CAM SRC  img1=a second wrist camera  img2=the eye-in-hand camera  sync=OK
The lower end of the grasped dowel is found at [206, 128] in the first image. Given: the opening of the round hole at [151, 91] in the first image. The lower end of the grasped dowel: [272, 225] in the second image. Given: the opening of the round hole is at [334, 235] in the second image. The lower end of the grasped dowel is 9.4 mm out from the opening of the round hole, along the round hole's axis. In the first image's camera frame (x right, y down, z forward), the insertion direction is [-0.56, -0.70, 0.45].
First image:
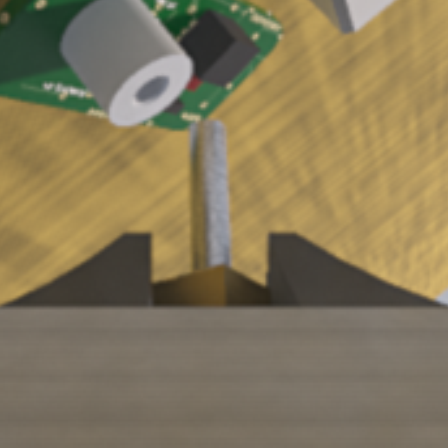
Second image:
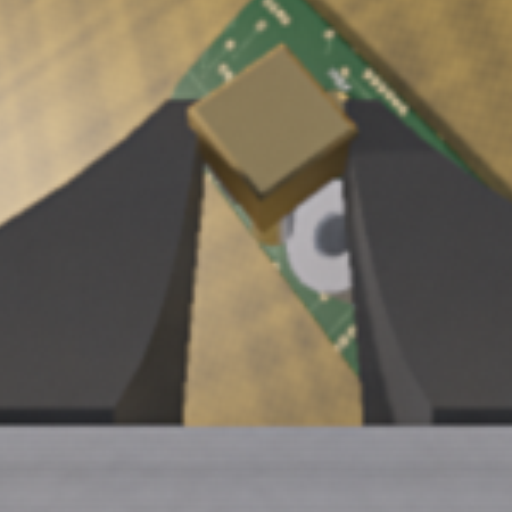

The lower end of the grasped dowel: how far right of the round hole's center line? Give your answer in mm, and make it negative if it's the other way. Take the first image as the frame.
+2.8
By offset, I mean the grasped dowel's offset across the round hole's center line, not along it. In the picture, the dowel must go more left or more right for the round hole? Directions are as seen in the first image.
More left
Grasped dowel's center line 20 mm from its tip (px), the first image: [211, 274]
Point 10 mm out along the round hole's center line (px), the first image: [192, 144]
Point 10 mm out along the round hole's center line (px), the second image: [289, 213]
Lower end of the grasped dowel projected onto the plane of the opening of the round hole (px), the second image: [315, 245]
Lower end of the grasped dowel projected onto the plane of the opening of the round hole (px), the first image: [167, 79]
